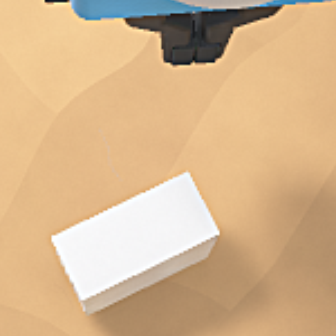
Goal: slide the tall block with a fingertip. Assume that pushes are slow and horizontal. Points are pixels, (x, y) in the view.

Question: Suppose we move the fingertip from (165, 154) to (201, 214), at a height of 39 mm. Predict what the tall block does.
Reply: It slides, and turns clockwise by about 30° (seen from above).
